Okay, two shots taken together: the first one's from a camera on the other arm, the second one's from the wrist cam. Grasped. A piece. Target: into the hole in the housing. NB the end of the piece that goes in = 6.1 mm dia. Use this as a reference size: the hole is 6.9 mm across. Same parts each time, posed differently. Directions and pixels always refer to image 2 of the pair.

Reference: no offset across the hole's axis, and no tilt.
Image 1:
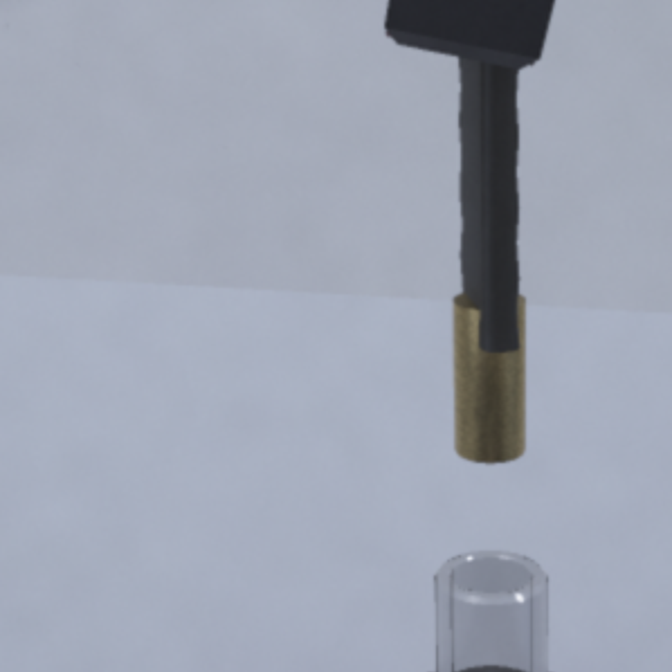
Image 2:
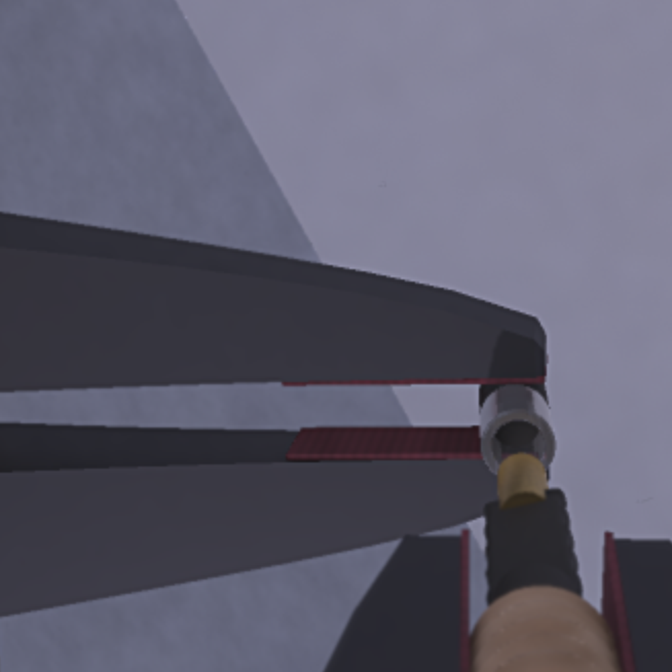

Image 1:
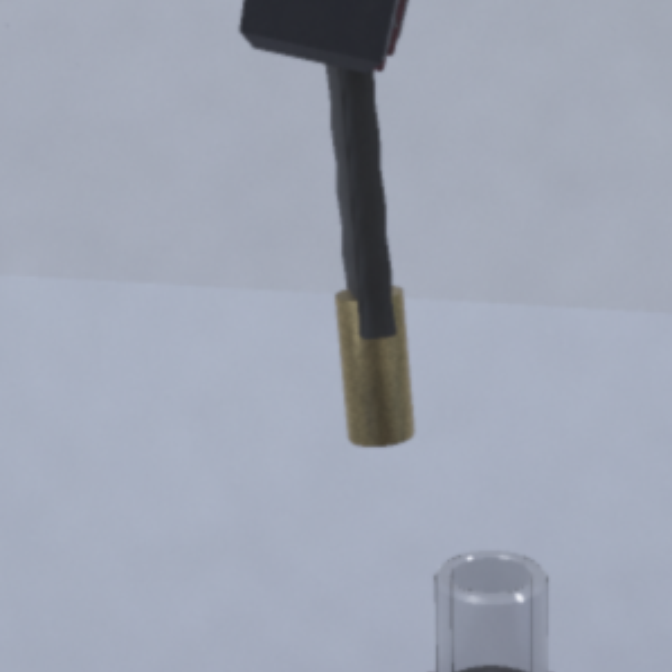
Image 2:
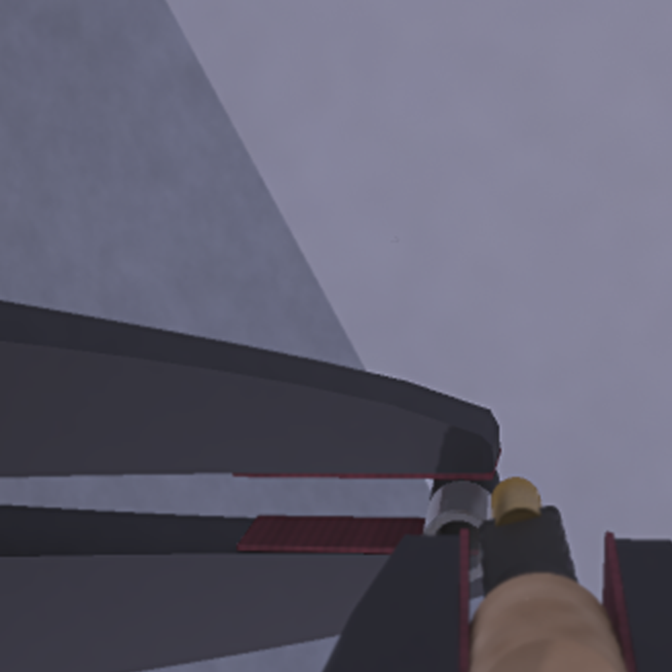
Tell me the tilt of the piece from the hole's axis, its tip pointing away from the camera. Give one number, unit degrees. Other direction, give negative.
4

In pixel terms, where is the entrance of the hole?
(458,547)

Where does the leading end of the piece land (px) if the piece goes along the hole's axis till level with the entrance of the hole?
(516,475)

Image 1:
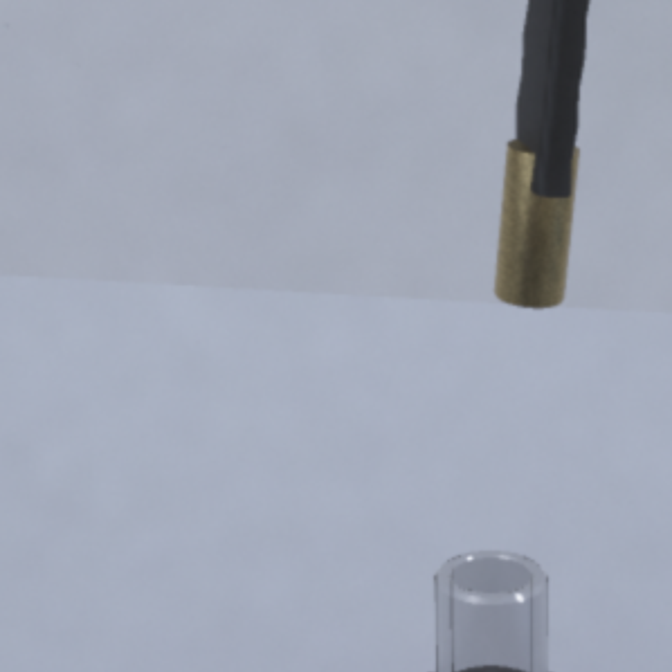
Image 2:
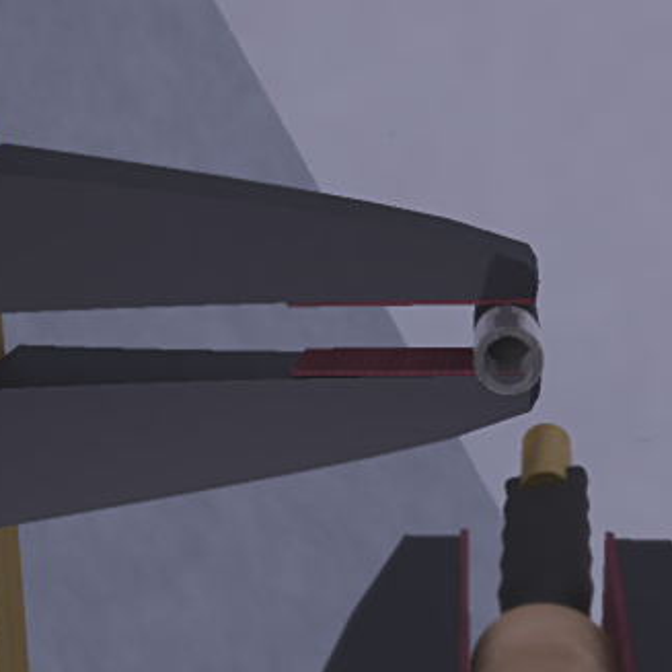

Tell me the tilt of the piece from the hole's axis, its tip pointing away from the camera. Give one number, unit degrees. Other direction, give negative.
-5

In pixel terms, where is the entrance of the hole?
(508,361)

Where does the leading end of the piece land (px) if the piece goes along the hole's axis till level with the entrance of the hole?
(539,385)

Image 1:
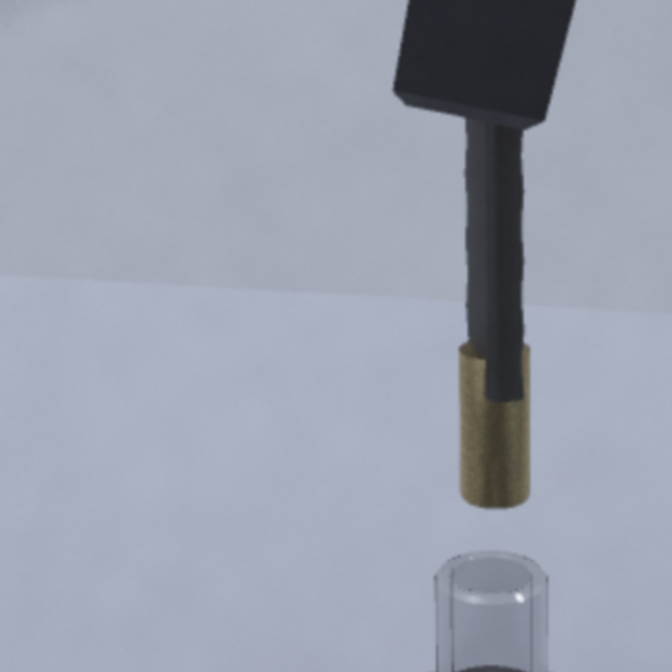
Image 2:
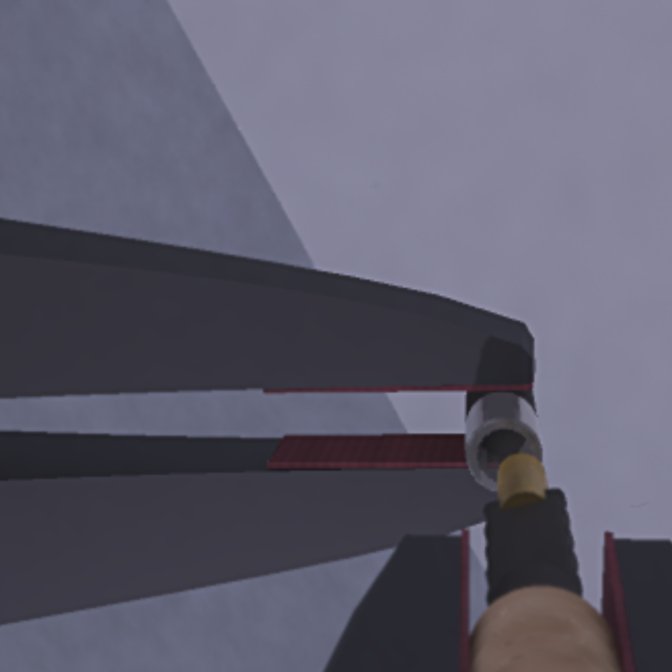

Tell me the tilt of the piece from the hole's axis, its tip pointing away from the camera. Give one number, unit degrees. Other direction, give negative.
0

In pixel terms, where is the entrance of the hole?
(504,456)

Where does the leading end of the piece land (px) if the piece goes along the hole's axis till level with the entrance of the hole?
(519,459)
